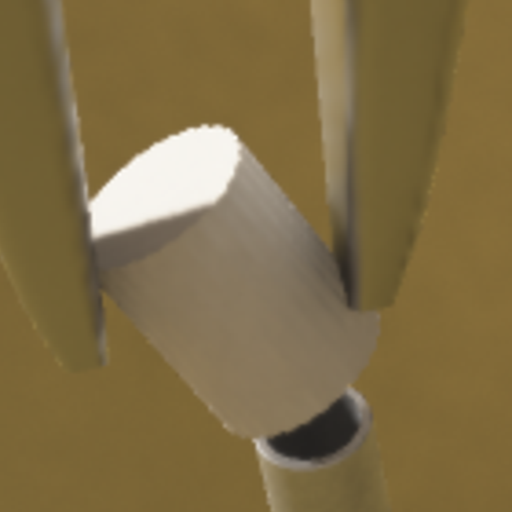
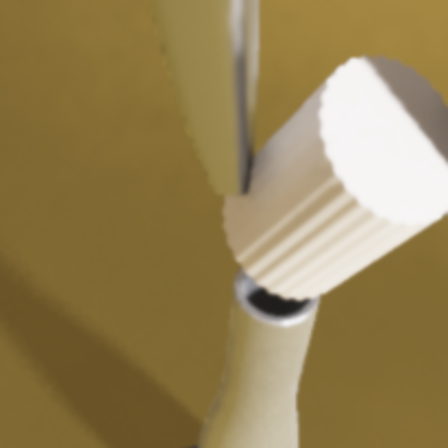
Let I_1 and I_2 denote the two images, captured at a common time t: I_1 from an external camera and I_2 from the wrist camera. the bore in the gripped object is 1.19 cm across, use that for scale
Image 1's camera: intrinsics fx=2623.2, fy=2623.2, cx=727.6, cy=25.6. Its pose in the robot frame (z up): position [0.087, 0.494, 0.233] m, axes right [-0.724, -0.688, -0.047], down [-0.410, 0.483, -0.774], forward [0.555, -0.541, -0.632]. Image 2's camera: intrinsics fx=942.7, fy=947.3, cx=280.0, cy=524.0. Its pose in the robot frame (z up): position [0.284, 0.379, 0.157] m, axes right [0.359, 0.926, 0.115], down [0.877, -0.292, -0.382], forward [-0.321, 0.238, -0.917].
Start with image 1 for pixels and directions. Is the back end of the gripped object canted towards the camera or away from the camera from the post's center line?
away

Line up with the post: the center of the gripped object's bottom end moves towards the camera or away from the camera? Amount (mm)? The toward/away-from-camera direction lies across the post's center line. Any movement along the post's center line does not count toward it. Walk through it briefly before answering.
Image 1: lower end at (300, 365), post at (312, 423)
Image 2: lower end at (287, 228), post at (277, 286)
Let g be the gap along the axis, d the offset away from image 1's camera, and s the offset to the right in image 1
s ≈ 0.0 mm
In image 1 it looks 4.9 mm out along the axis: 0.69 g + 0.72 d = 4.9
In image 2 it looks 6.2 mm out along the axis: 0.6 g - 0.8 d + 0.01 s = 6.2
Solving: g = 8.5 mm, d = -1.4 mm
Answer: away, 1.4 mm

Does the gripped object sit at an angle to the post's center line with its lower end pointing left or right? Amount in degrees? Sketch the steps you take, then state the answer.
Lower end at (300, 365)
20 mm back along its center line: (160, 201)
If it were straight, that would be at (262, 188)
The difference has a component of 103.0 px left
At about 12.94 px/mm, that's 103.0 / 12.94 = 8.0 mm
Its back end leans asin(8.0 / 20) = 24° that way, so its lower end points right
Answer: right, 24 degrees
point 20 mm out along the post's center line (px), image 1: (276, 255)
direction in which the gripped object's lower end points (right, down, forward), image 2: [-0.47, 0.11, 0.88]
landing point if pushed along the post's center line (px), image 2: (279, 277)
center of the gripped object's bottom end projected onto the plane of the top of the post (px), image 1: (315, 434)

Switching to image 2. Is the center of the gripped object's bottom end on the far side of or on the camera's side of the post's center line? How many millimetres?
far side, 1.3 mm

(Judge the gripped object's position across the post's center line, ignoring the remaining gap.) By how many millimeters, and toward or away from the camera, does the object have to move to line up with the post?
1.3 mm toward the camera.
